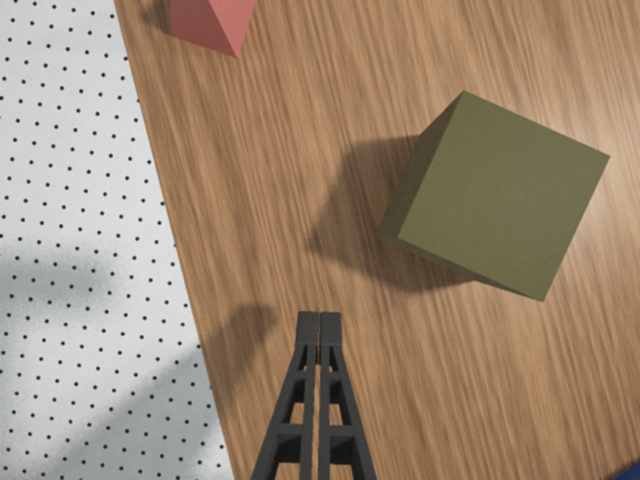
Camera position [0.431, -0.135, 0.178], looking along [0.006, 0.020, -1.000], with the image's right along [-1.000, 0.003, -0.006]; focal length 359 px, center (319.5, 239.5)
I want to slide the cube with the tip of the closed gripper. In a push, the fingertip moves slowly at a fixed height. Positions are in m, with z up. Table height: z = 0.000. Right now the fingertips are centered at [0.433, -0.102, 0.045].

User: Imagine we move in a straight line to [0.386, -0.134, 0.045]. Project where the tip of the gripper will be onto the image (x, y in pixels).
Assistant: [444, 235]

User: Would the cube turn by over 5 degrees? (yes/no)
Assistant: no

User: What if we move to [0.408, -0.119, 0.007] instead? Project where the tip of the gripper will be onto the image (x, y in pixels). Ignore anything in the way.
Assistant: [371, 266]

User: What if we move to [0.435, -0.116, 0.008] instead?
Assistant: [314, 273]
